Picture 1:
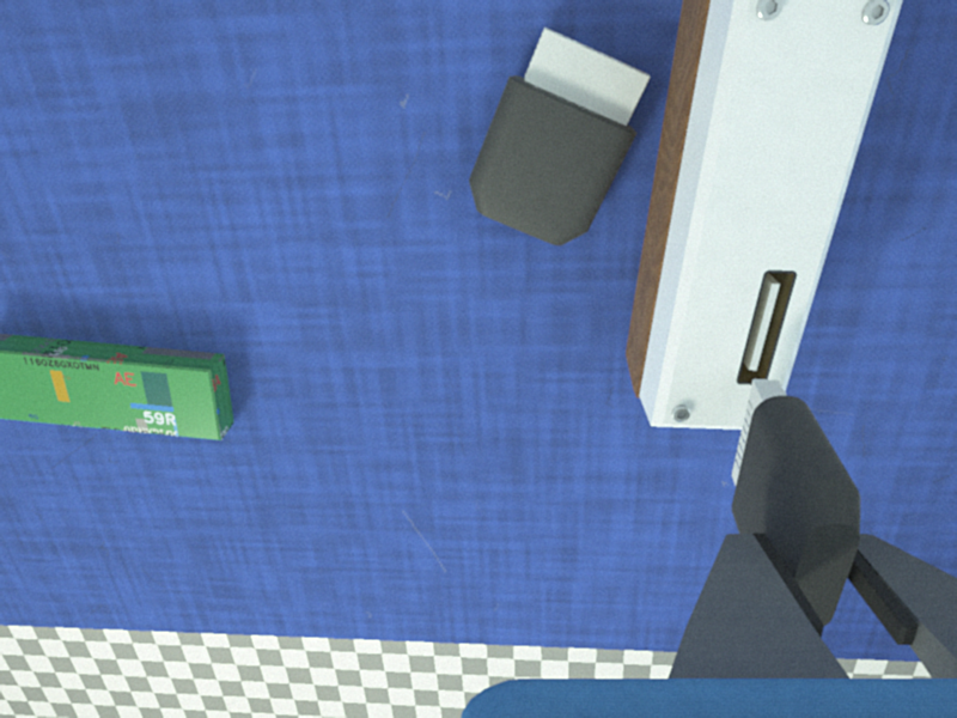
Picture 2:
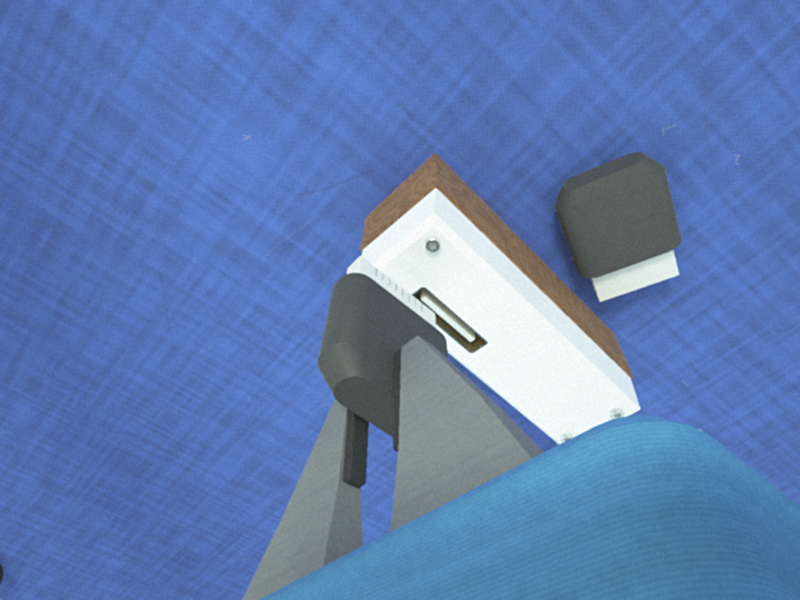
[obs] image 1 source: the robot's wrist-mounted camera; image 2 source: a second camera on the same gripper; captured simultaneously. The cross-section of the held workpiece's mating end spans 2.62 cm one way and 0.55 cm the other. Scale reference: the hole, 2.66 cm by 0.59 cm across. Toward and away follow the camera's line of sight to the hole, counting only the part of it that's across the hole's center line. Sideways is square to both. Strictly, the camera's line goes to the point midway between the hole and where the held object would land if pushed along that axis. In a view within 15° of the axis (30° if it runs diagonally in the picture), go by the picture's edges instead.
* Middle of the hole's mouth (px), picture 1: (765, 330)
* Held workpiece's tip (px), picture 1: (754, 429)
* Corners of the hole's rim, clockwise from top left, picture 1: (766, 272), (794, 273), (764, 383), (738, 382)
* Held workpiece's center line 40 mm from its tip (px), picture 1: (811, 560)
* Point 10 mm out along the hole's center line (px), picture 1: (783, 351)
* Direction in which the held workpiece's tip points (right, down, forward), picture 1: [0.11, -0.47, 0.88]
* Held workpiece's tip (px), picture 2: (392, 291)
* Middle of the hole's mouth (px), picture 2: (448, 321)
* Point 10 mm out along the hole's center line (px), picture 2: (447, 345)
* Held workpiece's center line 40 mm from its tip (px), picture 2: (387, 398)
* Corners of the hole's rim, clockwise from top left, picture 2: (408, 299), (423, 287), (486, 342), (471, 352)
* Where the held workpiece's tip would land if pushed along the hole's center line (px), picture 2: (395, 275)
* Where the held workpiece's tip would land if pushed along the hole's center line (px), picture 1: (743, 412)
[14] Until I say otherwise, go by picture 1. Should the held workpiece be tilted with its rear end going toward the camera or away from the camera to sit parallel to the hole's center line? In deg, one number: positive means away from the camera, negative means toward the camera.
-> +4
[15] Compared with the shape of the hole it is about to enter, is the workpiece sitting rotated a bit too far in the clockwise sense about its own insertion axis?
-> No
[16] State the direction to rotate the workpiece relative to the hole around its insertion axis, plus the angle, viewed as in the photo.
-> clockwise, 2°
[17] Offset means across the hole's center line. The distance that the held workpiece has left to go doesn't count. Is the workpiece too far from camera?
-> Yes
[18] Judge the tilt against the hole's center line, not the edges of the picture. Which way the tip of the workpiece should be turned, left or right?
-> It should be turned to the left.
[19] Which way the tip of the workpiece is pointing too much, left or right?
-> It points too much to the right.
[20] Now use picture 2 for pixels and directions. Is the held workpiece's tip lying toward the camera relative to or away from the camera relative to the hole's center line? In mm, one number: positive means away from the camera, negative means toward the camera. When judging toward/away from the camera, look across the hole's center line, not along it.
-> -14
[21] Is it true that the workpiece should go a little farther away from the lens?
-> Yes
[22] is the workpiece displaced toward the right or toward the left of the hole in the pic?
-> toward the left
